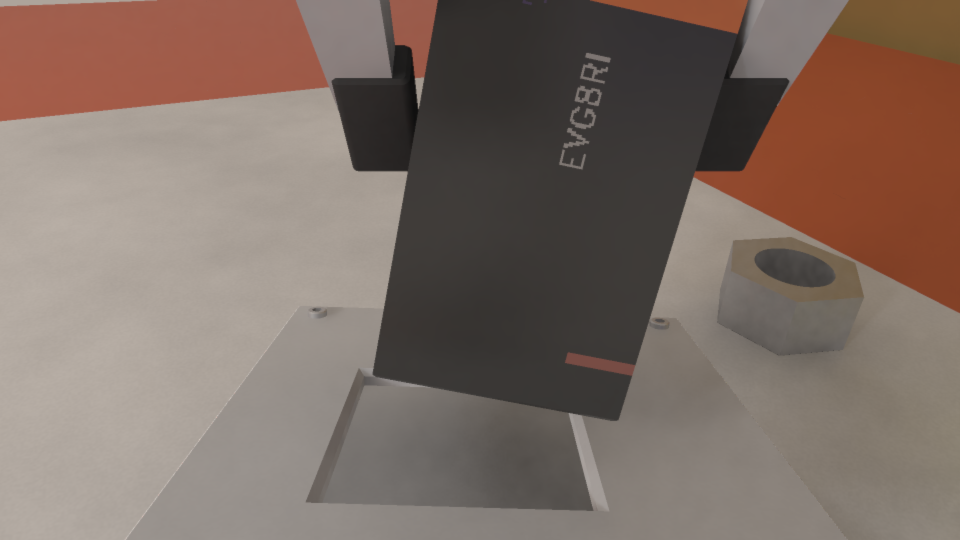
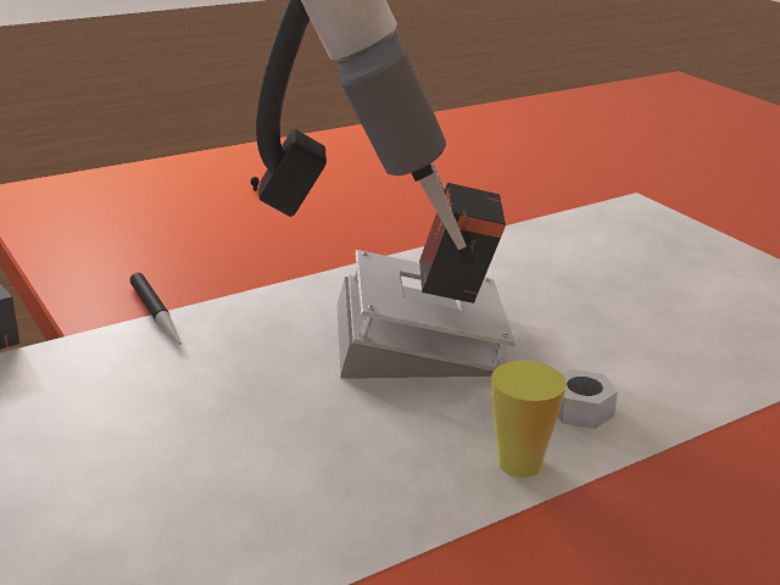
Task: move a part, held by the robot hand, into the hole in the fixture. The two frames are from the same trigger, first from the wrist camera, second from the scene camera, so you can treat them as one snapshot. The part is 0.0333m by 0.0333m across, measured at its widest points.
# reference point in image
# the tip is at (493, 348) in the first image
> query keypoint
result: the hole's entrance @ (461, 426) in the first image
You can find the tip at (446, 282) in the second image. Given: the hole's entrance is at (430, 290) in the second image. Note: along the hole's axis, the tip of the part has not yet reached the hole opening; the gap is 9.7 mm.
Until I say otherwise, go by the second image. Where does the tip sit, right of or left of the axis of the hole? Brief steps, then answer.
Tip at (446, 282), hole at (430, 290)
Gap along the axis ≈ 9.7 mm
Pushed straight in, it lands at (441, 295)
Its miss has a component of 12.7 px right
Scale that way ≈ 1.6 px/mm
Offset = 12.7 / 1.6 = 7.9 mm
So: Right

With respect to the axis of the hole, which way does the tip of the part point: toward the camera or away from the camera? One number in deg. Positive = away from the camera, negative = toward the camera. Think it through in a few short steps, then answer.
Tip at (446, 282)
50 mm back along its center line: (471, 216)
If it were straight, that would be at (469, 210)
The difference has a component of 4.8 px toward the camera
At about 0.58 px/mm, that's 4.8 / 0.58 = 8.3 mm
Its tail end leans asin(8.3 / 50) = 10° that way, so its tip points away from the camera
So: 10

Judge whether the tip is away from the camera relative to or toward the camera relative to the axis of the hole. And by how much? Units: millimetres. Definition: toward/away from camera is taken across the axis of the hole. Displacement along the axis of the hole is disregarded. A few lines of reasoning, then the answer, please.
The second image: tip at (446, 282), hole at (430, 290)
The first image: tip at (493, 348), hole at (461, 426)
Let g be the gap along the axis, d the offset away from the second image's camera, and s the offset to the right in the second image
s ≈ 7.9 mm
In the second image it looks 7.7 mm out along the axis: 0.91 g + 0.42 d = 7.7
In the first image it looks 4.6 mm across the axis (right is positive): -0.97 d + 0.26 s = 4.6
Solving: g = 9.7 mm, d = -2.6 mm
So: Toward, 2.6 mm

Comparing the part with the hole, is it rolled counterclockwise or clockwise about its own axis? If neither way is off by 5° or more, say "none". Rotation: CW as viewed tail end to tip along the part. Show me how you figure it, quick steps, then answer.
Across its tip, its midline runs from (421, 277) to (470, 287)
Matched to the hole, that would run from (421, 277) to (470, 287)
So it's rolled about 0°
So: none
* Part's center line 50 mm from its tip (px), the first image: (571, 14)
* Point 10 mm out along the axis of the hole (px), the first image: (463, 366)
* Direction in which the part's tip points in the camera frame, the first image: [-0.20, 0.93, 0.30]
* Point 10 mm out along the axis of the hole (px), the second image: (434, 276)
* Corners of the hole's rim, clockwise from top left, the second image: (400, 271), (453, 282), (460, 309), (405, 297)
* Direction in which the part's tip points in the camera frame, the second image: [-0.27, 0.77, 0.58]
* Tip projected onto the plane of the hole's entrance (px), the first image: (491, 404)
